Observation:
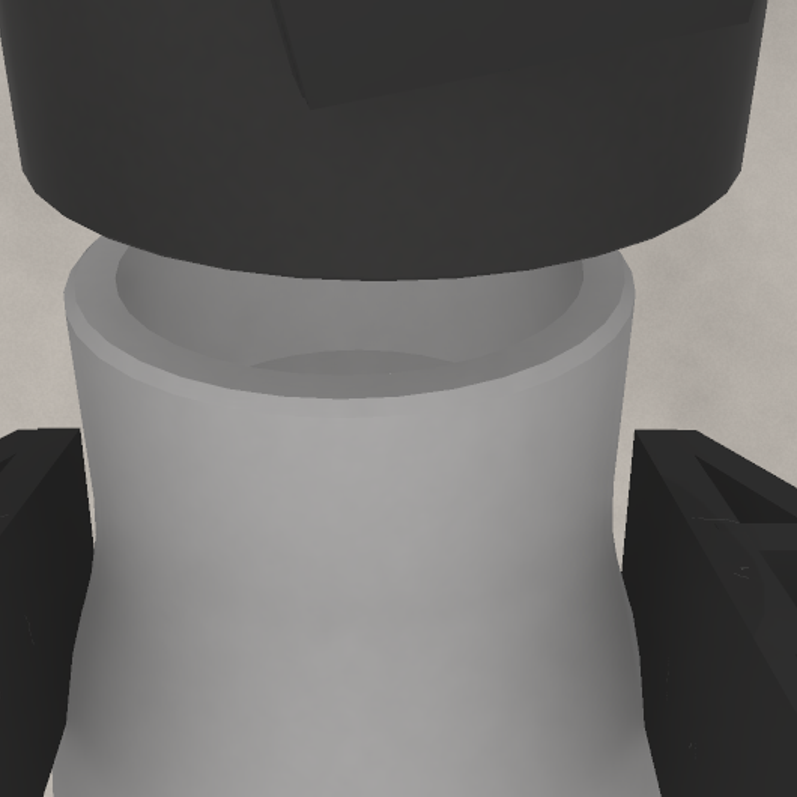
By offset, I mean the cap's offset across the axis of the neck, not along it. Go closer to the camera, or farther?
Farther.
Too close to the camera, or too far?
Too close.
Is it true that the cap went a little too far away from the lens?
No
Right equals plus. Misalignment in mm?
2.1 mm
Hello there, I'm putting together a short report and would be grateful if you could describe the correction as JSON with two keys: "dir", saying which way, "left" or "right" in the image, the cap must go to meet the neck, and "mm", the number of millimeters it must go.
{"dir": "left", "mm": 2.1}
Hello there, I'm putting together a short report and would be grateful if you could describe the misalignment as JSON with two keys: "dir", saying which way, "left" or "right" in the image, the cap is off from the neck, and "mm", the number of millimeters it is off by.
{"dir": "right", "mm": 2.1}
